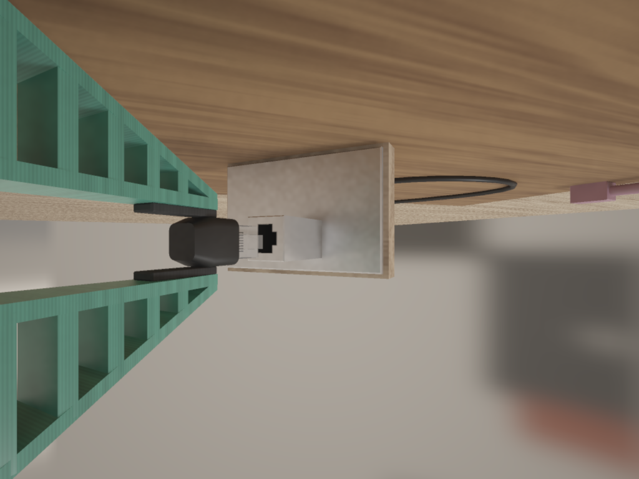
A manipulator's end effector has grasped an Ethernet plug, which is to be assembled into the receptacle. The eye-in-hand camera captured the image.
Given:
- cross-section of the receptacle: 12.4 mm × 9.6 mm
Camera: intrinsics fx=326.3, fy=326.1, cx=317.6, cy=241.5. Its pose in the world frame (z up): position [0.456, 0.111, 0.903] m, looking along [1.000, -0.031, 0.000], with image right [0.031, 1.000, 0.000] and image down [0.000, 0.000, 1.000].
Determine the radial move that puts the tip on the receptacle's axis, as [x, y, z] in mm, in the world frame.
[2.1, -4.6, -1.4]
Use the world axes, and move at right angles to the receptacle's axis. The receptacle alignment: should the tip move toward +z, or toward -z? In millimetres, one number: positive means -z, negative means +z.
1
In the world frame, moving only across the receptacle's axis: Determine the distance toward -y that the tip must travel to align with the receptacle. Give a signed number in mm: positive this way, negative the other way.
5
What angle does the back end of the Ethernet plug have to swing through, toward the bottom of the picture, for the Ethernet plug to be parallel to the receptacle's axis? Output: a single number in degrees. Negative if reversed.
0
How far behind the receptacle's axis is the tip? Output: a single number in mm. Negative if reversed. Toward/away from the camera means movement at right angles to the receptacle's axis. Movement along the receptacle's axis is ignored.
-5
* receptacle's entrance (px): [265, 238]
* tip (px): [251, 241]
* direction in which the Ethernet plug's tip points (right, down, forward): [0.44, 0.00, 0.90]
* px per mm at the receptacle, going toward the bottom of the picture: 2.3
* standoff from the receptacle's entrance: 16 mm
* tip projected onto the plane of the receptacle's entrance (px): [275, 241]
